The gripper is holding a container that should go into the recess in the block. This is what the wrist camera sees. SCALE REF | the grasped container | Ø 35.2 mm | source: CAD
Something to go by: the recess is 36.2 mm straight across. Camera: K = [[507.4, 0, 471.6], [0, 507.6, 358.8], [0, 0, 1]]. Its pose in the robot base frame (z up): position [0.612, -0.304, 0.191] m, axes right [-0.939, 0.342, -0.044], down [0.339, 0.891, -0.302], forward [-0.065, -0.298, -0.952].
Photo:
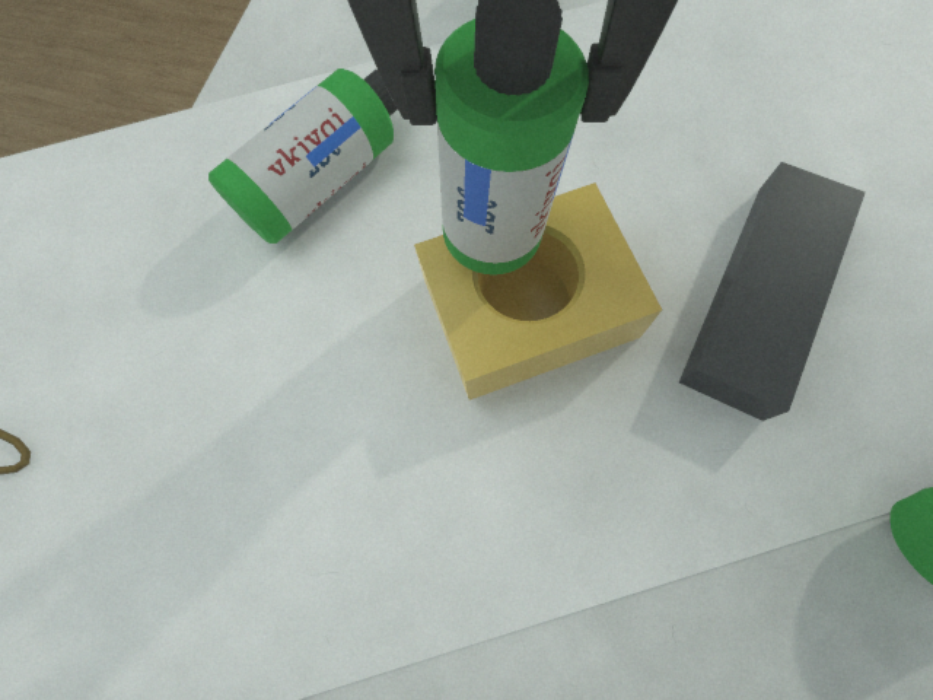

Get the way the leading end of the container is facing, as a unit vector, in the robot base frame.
[0.06, -0.04, -1.00]

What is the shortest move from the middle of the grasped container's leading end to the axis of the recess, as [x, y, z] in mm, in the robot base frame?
[-7.2, 17.5, 0.0]

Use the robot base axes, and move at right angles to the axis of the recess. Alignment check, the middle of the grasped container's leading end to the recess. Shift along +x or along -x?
-x

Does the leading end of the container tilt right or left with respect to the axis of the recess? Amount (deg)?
4.2 deg left

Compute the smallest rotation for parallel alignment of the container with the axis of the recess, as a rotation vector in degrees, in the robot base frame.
[2, 4, 0]

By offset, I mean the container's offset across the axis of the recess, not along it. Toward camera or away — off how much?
13 mm away from the camera.

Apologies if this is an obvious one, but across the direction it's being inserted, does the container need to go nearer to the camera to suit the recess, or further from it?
nearer
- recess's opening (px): [528, 271]
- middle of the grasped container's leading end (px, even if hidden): [491, 232]
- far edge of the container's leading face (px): [494, 195]
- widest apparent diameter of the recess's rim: 102 px
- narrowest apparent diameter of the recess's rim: 91 px
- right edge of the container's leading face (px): [535, 236]
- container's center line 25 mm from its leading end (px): [497, 190]
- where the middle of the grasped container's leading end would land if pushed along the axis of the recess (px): [491, 238]
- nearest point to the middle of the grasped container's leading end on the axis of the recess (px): [529, 266]
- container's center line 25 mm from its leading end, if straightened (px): [491, 189]
